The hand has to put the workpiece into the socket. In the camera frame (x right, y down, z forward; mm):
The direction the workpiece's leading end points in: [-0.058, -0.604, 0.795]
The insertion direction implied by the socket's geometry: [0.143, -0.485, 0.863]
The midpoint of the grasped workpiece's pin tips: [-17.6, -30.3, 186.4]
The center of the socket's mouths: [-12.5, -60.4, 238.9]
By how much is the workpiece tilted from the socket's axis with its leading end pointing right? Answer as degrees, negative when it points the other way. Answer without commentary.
-11
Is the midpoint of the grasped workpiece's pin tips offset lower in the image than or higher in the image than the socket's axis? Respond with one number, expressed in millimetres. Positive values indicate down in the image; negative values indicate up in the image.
0.6
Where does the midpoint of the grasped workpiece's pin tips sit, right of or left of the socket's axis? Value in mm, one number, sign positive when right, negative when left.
3.6
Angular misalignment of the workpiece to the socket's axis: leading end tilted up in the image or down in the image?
up
